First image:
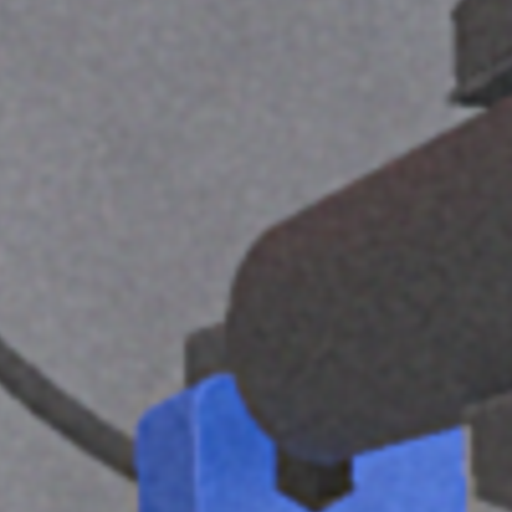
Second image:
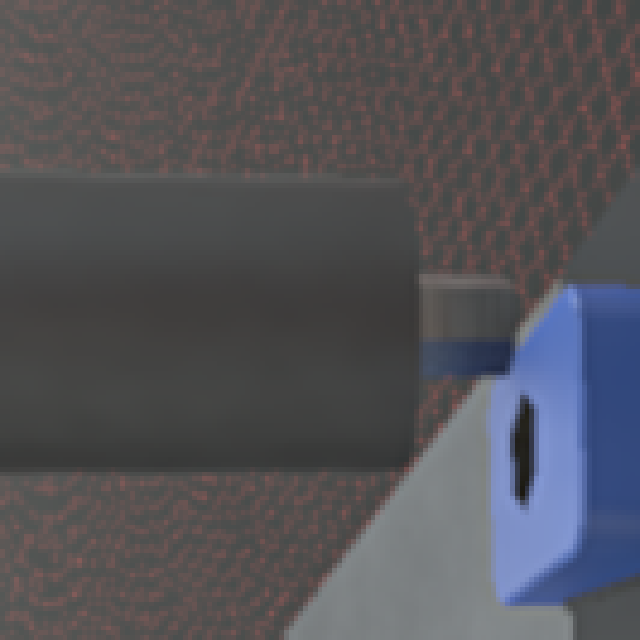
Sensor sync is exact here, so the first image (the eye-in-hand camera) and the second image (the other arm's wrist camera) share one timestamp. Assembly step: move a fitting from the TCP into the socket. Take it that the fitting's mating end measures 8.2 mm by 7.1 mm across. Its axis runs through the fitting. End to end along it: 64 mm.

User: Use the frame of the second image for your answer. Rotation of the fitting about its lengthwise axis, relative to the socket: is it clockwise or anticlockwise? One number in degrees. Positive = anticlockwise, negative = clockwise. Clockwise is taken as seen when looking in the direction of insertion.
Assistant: -1
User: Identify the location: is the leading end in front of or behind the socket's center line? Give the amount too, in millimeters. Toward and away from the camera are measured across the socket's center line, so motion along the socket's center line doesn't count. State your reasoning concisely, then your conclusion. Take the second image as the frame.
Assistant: The second image: leading end at [507, 327], socket at [523, 451]
The first image: leading end at [280, 353], socket at [314, 466]
Let g be the gap along the axis, d the offset away from the second image's camera, and s the offset downward in the second image
s ≈ -9.5 mm
In the second image it looks 1.5 mm out along the axis: 0.97 g + 0.23 d + 0.01 s = 1.5
In the first image it looks 0.2 mm out along the axis: 0.43 g - 0.76 d - 0.49 s = 0.2
Solving: g = 0.2 mm, d = 6.0 mm
So: Behind, 6.0 mm
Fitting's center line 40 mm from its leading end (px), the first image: [486, 269]
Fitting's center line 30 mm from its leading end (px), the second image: [120, 324]
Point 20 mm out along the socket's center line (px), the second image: [261, 447]
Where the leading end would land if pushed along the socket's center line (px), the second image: [510, 327]
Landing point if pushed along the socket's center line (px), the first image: [279, 353]
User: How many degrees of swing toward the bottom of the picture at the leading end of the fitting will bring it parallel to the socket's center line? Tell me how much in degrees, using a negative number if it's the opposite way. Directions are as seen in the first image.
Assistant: 1
